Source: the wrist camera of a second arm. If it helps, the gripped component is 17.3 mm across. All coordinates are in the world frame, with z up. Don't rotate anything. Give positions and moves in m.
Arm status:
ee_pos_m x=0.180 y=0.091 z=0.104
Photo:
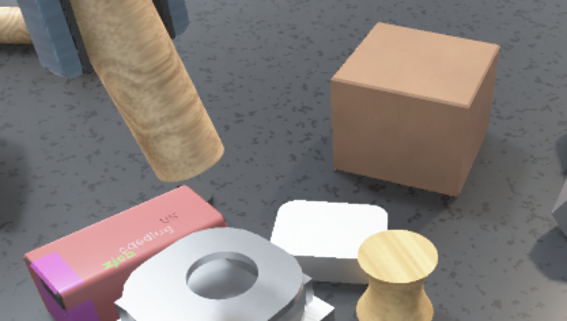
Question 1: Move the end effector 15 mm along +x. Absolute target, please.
x=0.195 y=0.091 z=0.104

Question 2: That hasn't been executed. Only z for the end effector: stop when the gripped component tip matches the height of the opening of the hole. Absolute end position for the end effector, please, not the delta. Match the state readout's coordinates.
x=0.180 y=0.091 z=0.072
